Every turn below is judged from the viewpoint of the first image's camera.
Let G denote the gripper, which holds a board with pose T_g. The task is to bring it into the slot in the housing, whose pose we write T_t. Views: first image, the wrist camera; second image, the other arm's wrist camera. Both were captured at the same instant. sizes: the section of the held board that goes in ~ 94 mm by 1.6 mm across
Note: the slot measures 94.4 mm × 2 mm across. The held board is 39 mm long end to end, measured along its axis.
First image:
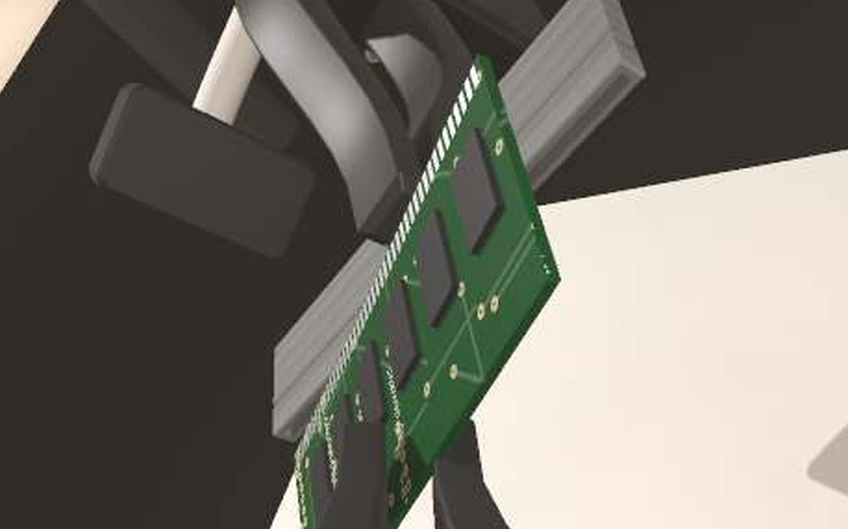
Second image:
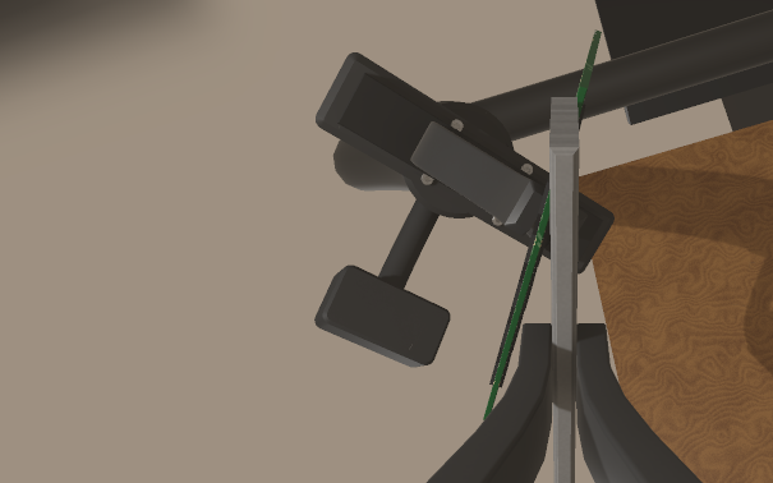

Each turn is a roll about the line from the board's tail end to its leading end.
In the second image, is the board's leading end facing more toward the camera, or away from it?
toward

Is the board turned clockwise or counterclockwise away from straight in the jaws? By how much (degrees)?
clockwise, 21°
